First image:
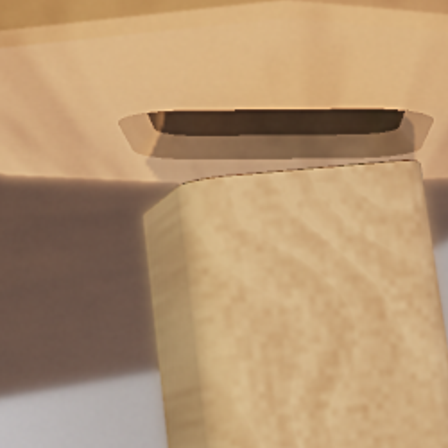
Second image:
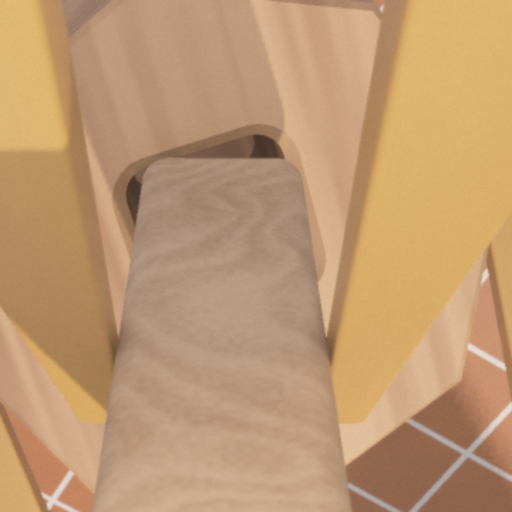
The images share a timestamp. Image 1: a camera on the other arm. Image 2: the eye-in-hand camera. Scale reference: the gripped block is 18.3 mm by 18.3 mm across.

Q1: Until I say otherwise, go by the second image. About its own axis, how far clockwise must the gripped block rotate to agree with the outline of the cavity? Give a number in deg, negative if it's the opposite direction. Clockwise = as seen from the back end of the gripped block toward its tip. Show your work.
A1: Across its tip, its midline runs from (143, 233) to (301, 234)
Matched to the cavity, that would run from (147, 254) to (299, 213)
So it's rolled about 16° clockwise
Answer: -16
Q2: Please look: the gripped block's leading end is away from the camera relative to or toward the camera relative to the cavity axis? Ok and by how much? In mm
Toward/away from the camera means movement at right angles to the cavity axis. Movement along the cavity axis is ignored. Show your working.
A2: The second image: tip at (222, 234), cavity at (221, 231)
The first image: tip at (277, 189), cavity at (276, 136)
Let g be the gap along the axis, d the offset away from the second image's camera, and s the offset to the right in the second image
s ≈ 0.0 mm
In the second image it looks 0.4 mm out along the axis: 0.35 g + 0.94 d = 0.4
In the first image it looks 4.0 mm out along the axis: 0.99 g - 0.16 d + 0.01 s = 4.0
Solving: g = 3.9 mm, d = -1.0 mm
Answer: Toward, 1.0 mm
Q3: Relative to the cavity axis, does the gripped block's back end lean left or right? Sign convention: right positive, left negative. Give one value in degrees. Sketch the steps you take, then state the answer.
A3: Tip at (222, 234)
50 mm back along its center line: (222, 451)
If it were straight, that would be at (290, 431)
The difference has a component of 71.4 px left
At about 11.84 px/mm, that's 71.4 / 11.84 = 6.0 mm
Its back end leans asin(6.0 / 50) = 7° that way, so its tip points right
Answer: -7
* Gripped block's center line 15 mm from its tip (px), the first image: (303, 393)
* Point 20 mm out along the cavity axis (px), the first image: (278, 411)
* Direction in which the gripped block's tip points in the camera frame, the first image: [-0.13, -0.95, 0.28]
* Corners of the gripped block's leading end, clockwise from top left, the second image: (141, 157), (303, 158), (299, 306), (145, 306)
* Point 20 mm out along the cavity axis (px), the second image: (242, 293)
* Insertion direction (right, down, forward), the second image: [-0.12, -0.44, 0.89]
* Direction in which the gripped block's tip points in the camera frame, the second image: [0.00, -0.48, 0.88]
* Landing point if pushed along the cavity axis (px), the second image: (218, 223)
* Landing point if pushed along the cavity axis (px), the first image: (276, 138)
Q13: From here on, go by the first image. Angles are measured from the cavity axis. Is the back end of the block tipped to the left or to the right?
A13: right
